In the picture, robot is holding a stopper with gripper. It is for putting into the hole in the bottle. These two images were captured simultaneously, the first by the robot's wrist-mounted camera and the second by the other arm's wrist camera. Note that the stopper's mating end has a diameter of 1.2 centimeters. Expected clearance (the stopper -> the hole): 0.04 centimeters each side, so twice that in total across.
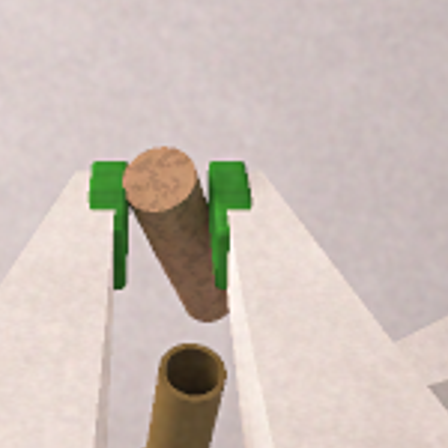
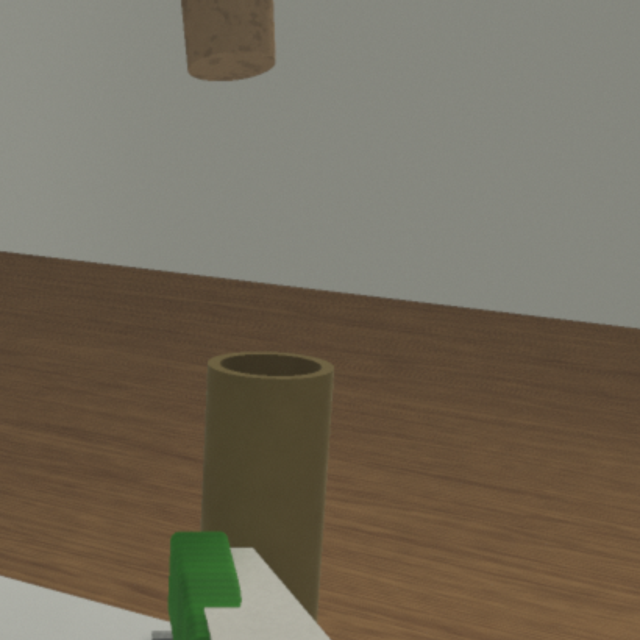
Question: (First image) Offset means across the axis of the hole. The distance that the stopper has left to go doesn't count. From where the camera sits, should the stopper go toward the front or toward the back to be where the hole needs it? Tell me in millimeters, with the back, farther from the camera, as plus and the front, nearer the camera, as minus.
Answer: +7.1 mm
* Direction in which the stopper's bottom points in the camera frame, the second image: [0.06, 0.99, -0.08]
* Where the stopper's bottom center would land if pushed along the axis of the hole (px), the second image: [218, 358]

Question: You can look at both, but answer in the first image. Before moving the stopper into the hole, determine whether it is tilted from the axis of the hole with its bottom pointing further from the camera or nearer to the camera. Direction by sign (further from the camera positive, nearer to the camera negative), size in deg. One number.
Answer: +15.0
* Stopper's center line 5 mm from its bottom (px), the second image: [228, 26]
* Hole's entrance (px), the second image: [270, 364]
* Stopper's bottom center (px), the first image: [209, 298]
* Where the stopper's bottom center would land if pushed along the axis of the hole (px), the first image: [189, 397]
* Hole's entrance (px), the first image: [192, 371]
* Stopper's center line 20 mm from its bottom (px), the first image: [189, 250]
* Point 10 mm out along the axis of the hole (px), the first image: [197, 345]

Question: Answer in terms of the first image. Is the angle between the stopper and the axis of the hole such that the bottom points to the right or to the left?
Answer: Right

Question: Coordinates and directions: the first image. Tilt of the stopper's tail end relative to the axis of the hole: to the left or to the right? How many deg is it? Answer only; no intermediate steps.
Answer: 15.7° left
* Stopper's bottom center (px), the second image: [231, 66]
